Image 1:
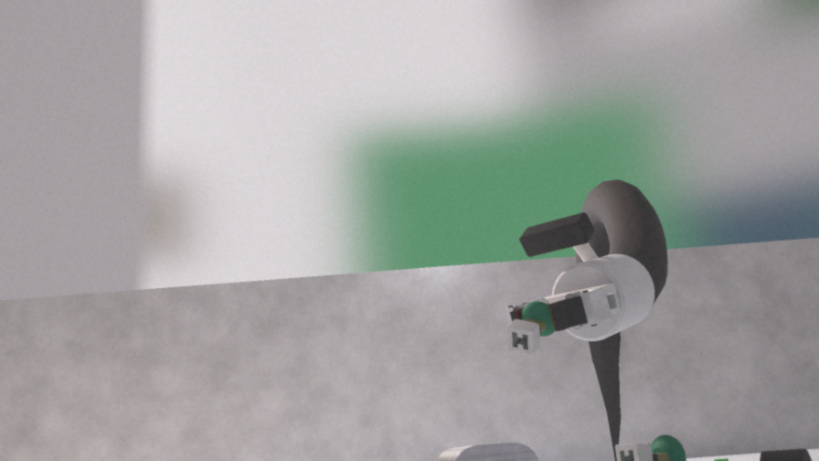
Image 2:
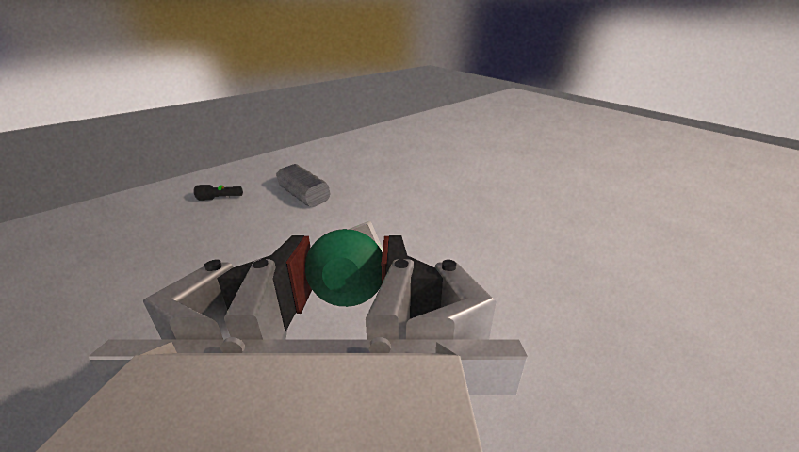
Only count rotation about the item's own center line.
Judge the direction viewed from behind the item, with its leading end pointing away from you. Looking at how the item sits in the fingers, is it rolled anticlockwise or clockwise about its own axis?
Anticlockwise
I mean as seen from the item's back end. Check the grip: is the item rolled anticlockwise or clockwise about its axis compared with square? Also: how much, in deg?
Anticlockwise, 22°
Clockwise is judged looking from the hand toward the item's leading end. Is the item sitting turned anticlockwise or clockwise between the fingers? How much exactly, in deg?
Anticlockwise, 22°
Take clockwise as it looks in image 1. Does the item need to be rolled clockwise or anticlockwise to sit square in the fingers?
Anticlockwise
